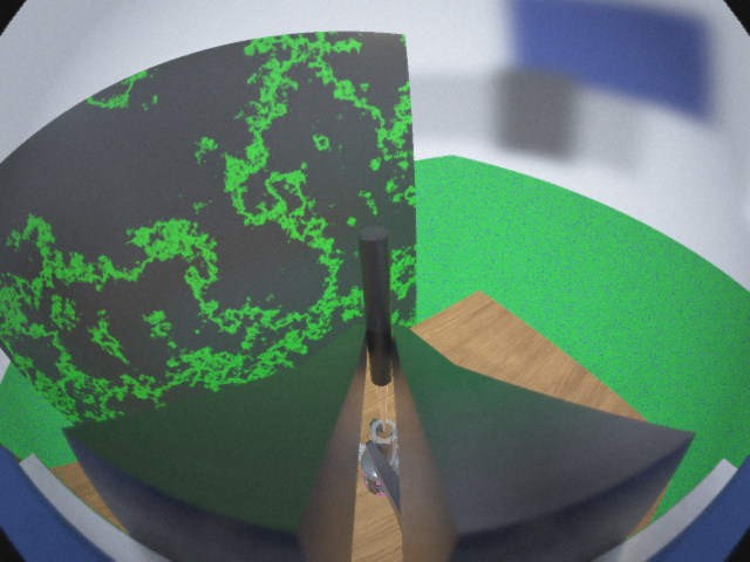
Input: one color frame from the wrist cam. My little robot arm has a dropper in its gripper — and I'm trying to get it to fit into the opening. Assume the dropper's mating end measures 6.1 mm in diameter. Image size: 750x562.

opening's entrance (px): (384, 430)
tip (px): (384, 430)
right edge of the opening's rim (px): (393, 431)
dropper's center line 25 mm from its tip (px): (383, 410)
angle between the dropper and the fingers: 65 degrees
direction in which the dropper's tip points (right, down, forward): [0.05, 0.84, 0.54]
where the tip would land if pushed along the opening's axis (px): (384, 434)

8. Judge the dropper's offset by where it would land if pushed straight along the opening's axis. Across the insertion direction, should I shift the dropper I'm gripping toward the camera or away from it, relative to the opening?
I should shift it away from the camera.

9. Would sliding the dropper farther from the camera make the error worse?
No

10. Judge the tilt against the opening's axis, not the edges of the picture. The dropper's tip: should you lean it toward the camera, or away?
away

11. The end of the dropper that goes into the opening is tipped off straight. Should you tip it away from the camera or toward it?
away

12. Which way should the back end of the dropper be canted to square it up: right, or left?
It should be canted right.

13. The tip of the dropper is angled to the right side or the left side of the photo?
It is angled to the right side.
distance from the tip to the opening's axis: 3.0 mm
